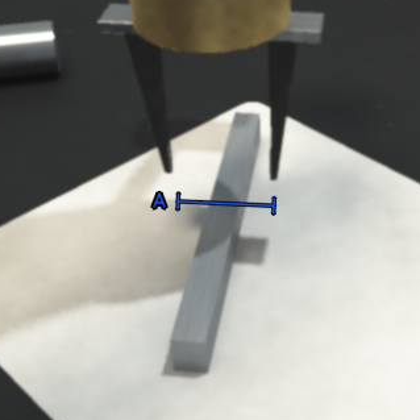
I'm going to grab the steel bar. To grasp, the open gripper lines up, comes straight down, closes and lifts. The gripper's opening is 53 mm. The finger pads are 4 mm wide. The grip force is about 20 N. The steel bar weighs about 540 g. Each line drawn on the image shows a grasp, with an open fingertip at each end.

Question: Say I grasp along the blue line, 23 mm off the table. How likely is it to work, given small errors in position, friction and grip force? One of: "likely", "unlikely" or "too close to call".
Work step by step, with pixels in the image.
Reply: Open fingertips: [178, 201] and [273, 205]
Way in: clear.
Between the pads: nothing. They close 3 mm short of it.
Answer: unlikely
